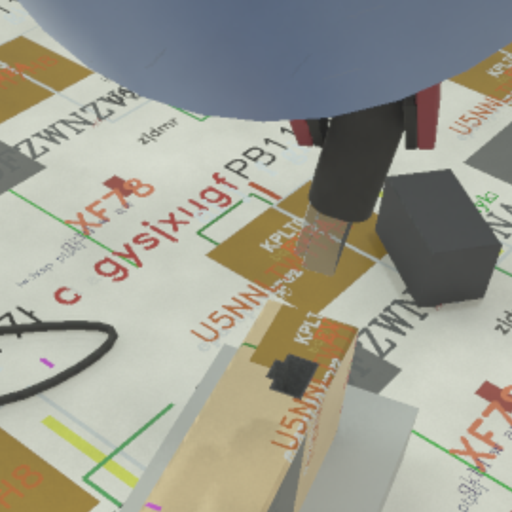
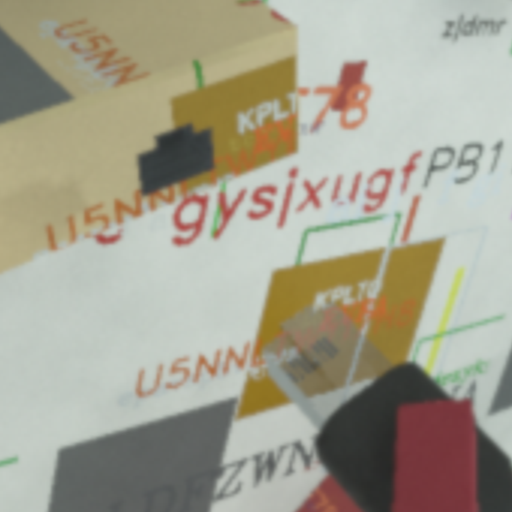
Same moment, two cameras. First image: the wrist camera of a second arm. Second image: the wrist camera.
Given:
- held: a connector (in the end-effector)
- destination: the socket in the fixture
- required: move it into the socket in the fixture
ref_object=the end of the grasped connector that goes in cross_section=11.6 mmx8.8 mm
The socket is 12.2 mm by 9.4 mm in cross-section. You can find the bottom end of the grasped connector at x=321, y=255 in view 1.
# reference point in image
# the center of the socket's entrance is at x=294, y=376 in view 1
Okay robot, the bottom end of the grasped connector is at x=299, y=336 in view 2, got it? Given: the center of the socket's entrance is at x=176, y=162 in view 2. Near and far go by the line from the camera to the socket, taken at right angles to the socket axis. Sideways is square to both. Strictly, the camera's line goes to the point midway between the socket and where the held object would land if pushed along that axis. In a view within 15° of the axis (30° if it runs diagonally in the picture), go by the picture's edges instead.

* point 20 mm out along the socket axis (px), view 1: x=303, y=314
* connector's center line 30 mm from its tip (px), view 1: x=366, y=123
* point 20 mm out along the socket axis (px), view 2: x=244, y=224
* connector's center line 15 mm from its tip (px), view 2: x=366, y=409
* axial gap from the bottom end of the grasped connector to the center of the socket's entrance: 42 mm
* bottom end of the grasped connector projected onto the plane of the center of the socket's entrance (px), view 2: x=149, y=189
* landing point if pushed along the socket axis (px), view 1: x=299, y=394
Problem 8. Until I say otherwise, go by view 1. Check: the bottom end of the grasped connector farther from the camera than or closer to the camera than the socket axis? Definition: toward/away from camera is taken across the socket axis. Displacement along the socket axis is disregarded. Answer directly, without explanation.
closer
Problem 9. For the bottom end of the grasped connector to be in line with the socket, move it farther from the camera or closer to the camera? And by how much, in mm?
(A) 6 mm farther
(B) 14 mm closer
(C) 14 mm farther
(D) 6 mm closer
A
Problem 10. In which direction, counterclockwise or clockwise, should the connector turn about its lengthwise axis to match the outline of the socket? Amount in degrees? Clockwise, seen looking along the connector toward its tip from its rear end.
clockwise, 11 degrees
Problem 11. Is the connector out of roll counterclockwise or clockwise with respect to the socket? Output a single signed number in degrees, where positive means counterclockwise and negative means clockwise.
11
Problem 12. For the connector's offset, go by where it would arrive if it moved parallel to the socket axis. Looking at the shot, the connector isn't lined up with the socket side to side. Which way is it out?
Right
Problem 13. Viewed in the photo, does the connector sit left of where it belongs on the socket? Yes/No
No
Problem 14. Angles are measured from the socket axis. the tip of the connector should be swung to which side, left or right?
right
